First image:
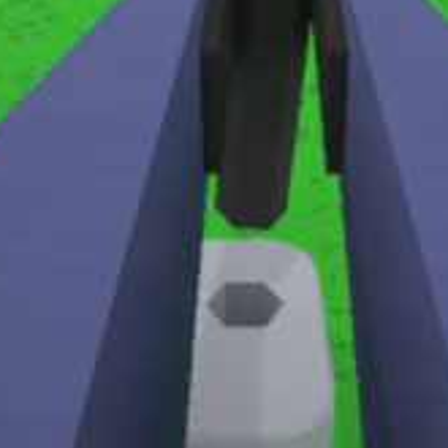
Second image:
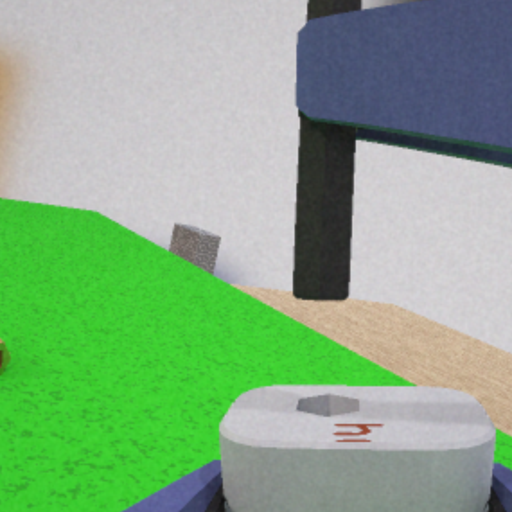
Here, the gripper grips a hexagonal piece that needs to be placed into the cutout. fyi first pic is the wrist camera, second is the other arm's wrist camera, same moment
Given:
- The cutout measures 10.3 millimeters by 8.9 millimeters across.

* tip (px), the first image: (250, 213)
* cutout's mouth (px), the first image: (244, 304)
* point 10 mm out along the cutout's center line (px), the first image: (243, 249)
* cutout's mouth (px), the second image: (328, 404)
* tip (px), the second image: (321, 299)
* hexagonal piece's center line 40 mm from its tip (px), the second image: (334, 26)
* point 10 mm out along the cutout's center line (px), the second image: (328, 337)
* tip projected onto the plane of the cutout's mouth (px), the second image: (321, 402)
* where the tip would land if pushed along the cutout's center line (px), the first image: (251, 299)
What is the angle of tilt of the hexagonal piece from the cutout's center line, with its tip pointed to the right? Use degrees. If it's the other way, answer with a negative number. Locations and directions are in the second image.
-2
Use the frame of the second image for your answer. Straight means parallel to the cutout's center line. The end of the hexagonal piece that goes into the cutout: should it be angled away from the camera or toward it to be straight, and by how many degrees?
Away from the camera, 5°
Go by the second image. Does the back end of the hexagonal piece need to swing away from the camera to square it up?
No
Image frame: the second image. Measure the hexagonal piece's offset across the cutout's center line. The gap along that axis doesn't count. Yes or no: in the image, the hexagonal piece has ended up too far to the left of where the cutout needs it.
Yes
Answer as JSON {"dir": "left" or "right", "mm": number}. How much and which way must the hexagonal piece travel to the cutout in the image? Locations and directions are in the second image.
{"dir": "right", "mm": 1.0}
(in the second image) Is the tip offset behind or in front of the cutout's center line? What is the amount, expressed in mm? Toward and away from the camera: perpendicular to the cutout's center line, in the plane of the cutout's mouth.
behind, 1.0 mm
